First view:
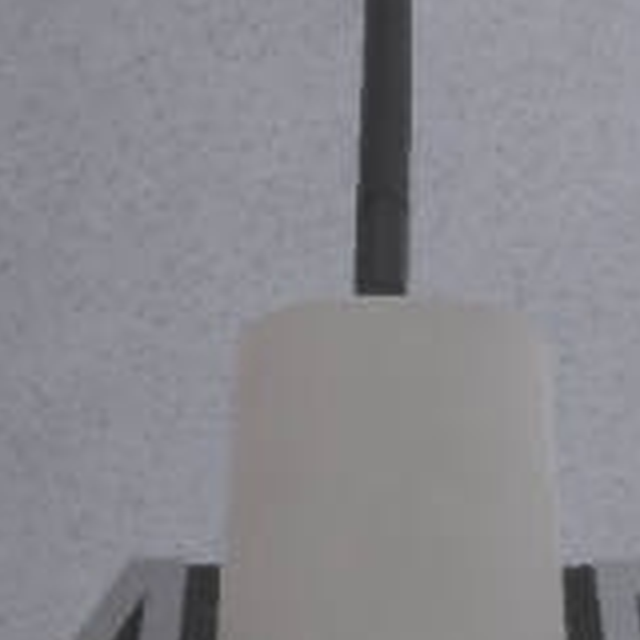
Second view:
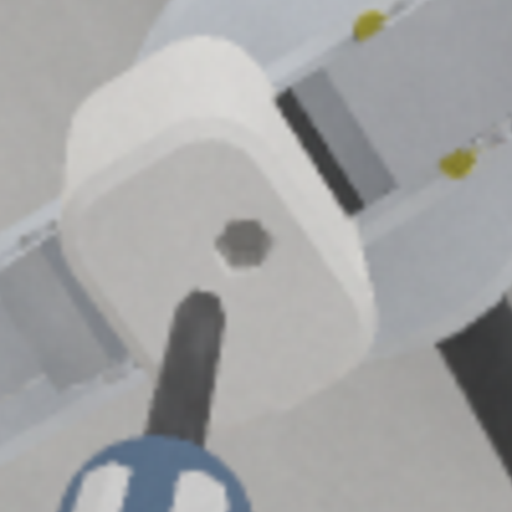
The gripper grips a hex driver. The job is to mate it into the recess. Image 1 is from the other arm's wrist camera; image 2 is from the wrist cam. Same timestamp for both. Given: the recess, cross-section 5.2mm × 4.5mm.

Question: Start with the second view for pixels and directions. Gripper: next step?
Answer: Swing the hex driver's back end 3 deg to the right and 8 deg further from the camera, pivoting on its leading end. Twist it 15 deg anticlockwise, as seen from its back end. Shift the hex driver 4 mm to the right and 2 mm nearer to the camera. Then guide it straight in.
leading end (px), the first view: (381, 301)
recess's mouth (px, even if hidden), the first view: (442, 414)
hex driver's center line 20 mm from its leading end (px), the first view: (385, 134)
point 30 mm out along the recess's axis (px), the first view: (435, 112)
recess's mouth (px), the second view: (244, 246)
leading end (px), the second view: (201, 311)
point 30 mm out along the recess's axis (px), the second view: (258, 376)
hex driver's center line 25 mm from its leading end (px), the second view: (184, 389)
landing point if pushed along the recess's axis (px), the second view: (198, 267)
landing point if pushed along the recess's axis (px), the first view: (380, 417)
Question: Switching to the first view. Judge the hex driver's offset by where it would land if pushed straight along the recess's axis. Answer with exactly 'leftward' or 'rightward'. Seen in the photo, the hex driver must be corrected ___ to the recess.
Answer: rightward
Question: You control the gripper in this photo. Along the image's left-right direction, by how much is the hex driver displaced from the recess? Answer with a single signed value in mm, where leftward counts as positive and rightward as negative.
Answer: +5 mm
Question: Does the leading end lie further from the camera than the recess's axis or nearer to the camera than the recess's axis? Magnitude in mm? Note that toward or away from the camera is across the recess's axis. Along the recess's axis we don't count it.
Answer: 0 mm
